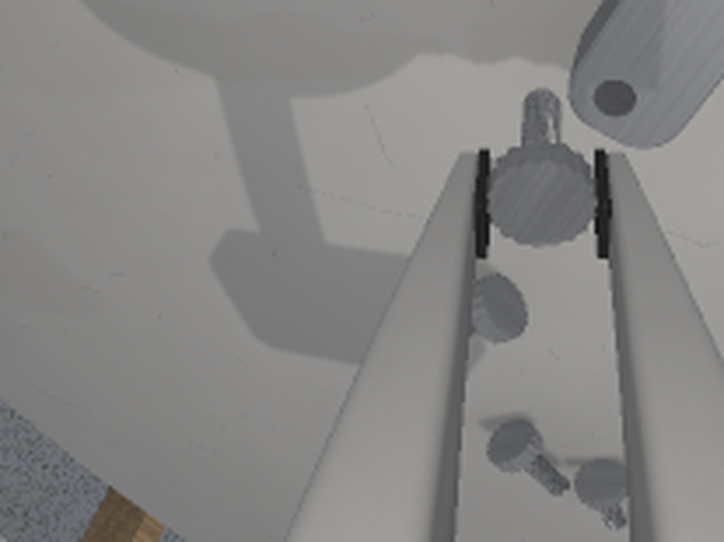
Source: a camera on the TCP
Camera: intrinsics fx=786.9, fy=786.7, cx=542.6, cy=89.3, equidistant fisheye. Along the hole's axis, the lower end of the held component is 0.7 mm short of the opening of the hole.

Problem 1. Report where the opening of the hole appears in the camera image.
(614, 98)

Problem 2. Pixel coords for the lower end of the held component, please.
(541, 104)

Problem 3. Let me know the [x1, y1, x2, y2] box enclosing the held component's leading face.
[523, 88, 560, 119]

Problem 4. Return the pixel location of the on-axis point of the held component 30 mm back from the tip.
(541, 194)

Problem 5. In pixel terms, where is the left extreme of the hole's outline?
(593, 93)

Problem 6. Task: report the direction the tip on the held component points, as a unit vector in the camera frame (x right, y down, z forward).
[0.00, -0.51, 0.86]

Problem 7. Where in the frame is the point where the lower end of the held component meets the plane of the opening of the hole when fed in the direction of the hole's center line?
(542, 102)

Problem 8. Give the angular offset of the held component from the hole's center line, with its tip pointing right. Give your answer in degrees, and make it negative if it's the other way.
-9

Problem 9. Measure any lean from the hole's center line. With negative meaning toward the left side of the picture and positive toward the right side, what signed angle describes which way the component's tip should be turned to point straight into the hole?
+9°

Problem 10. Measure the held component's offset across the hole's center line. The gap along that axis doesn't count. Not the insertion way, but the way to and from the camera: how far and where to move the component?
4.8 mm closer to the camera

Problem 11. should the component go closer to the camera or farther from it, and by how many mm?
closer to the camera, 4.8 mm

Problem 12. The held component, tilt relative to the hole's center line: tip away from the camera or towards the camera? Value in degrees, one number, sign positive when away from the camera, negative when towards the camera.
+2

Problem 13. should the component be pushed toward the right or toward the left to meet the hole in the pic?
toward the right
